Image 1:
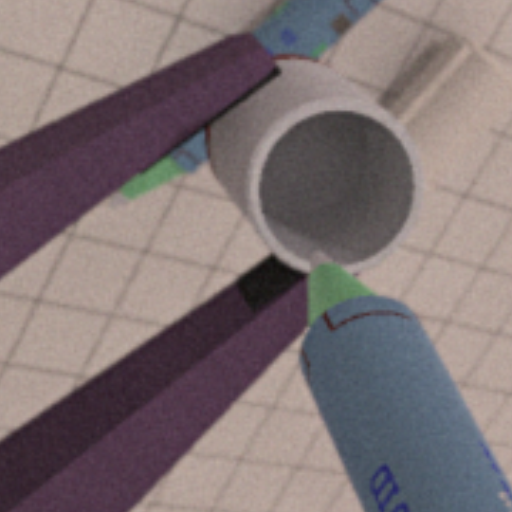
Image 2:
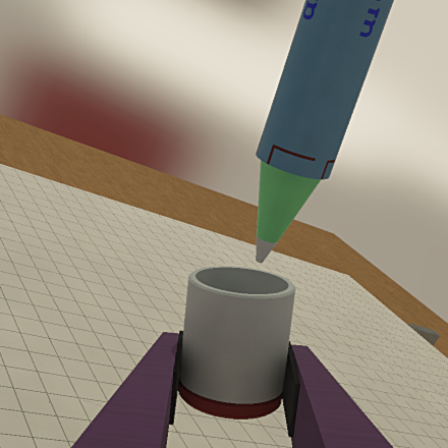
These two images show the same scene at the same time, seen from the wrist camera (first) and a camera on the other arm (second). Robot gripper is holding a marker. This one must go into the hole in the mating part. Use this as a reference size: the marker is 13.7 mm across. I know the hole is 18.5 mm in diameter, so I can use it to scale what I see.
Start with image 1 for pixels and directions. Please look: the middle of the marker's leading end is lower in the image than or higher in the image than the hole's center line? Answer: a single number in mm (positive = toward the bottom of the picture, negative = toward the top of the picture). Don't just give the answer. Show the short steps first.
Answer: Leading end at (316, 256), hole at (338, 190)
Gap along the axis ≈ 5.8 mm
Pushed straight in, it lands at (303, 241)
Its miss has a component of 46.2 px toward the bottom of the picture
Scale that way ≈ 8.36 px/mm
Offset = 46.2 / 8.36 = 5.5 mm
=> 5.5
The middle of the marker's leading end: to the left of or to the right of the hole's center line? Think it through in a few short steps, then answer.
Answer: Leading end at (316, 256), hole at (338, 190)
Gap along the axis ≈ 5.8 mm
Pushed straight in, it lands at (303, 241)
Its miss has a component of 39.3 px to the left
Scale that way ≈ 8.49 px/mm
Offset = 39.3 / 8.49 = 4.6 mm
=> left
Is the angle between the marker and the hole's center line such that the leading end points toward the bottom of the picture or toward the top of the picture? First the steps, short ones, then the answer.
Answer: Leading end at (316, 256)
30 mm back along its center line: (392, 408)
If it were straight, that would be at (391, 348)
The difference has a component of 63.3 px toward the bottom of the picture
At about 9.22 px/mm, that's 63.3 / 9.22 = 6.9 mm
Its rear end leans asin(6.9 / 30) = 13° that way, so its leading end points toward the top of the picture
=> up
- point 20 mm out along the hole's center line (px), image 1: (387, 241)
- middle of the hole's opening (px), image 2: (241, 280)
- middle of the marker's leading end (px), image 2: (259, 261)
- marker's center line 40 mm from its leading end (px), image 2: (331, 50)
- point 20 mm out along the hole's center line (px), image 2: (252, 180)
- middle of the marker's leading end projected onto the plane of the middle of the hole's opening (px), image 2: (255, 291)
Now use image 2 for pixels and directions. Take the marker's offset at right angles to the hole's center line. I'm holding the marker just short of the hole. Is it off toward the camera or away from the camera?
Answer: It's off toward the camera.
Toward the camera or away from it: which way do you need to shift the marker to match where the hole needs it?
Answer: Away
